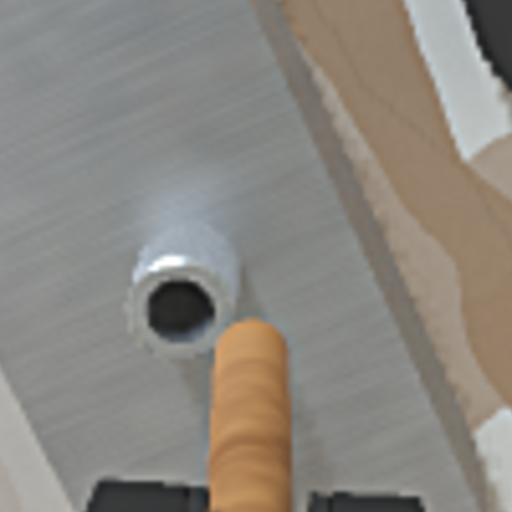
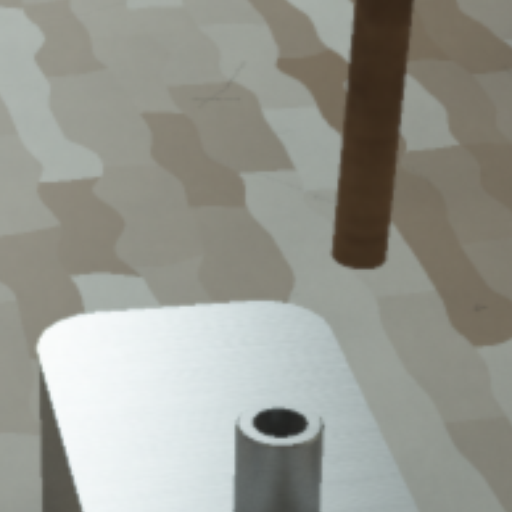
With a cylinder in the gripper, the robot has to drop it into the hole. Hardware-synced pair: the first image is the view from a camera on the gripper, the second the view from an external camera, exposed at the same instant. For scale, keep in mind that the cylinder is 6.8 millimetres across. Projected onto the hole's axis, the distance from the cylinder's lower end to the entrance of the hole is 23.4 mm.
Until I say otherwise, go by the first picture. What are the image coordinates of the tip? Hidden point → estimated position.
[251, 355]

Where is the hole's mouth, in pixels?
[180, 311]

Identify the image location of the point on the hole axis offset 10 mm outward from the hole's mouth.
[172, 344]

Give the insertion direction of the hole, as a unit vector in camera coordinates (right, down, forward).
[0.02, -0.32, 0.95]

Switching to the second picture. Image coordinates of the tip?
[358, 256]

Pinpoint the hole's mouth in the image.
[280, 422]

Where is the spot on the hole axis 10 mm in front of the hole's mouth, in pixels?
[282, 355]

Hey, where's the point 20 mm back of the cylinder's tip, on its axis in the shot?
[373, 109]

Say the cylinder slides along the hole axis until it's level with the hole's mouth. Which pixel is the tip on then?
[350, 415]

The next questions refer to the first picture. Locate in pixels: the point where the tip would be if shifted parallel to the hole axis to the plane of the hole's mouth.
[260, 277]

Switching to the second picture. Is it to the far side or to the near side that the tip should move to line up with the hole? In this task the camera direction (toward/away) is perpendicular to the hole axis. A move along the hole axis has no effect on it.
near side

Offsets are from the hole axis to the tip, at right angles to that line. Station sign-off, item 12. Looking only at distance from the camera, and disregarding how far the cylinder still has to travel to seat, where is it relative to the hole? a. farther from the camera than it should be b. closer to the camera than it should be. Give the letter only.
a

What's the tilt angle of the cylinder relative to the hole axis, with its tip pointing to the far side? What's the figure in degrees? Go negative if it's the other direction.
0

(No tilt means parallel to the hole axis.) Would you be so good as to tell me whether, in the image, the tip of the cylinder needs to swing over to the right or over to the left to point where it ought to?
It needs to swing 2° over to the right.

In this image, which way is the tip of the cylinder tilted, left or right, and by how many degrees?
Left, 2 degrees

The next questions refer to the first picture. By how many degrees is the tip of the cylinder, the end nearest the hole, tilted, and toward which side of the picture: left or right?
2° to the left

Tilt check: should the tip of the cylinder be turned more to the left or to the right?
right
